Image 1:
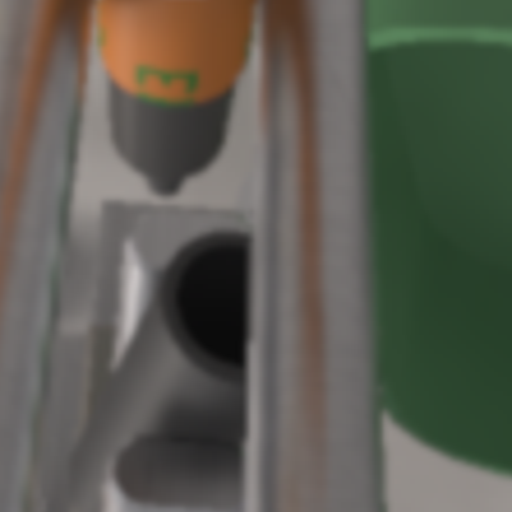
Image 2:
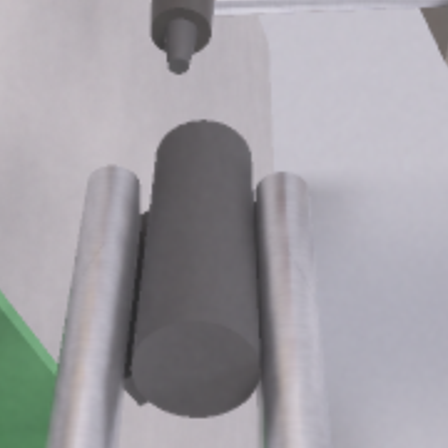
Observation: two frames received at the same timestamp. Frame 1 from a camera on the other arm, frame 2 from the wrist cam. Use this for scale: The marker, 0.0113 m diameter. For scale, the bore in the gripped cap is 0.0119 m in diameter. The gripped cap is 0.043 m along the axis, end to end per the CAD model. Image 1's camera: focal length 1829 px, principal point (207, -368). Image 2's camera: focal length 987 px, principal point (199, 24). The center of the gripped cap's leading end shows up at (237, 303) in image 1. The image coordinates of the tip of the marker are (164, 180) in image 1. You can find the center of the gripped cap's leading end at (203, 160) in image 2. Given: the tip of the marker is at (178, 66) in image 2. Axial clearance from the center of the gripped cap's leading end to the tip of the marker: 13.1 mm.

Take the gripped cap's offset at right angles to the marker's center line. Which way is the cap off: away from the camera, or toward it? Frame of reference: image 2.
away

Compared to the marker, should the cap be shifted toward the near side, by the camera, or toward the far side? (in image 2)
Toward the near side, 7.5 mm.

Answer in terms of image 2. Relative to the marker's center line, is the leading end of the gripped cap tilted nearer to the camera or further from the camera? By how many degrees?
12° further

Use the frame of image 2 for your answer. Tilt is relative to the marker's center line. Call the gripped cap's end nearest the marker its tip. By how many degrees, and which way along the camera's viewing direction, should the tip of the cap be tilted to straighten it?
12° toward the camera

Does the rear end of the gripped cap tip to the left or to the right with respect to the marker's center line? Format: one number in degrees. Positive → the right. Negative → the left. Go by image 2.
0

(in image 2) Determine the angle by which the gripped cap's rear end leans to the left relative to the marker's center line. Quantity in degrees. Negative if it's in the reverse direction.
0

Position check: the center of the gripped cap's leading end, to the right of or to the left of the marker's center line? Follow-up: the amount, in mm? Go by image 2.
4.6 mm right
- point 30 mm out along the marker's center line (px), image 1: (153, 335)
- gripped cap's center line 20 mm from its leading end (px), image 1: (185, 393)
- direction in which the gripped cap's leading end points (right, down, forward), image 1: [0.25, -0.69, -0.68]
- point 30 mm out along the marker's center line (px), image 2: (168, 209)
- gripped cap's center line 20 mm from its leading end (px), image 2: (200, 243)
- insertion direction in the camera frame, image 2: [0.03, -0.61, 0.79]
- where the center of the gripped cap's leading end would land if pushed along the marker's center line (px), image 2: (205, 102)
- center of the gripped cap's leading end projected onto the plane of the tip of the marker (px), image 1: (246, 233)
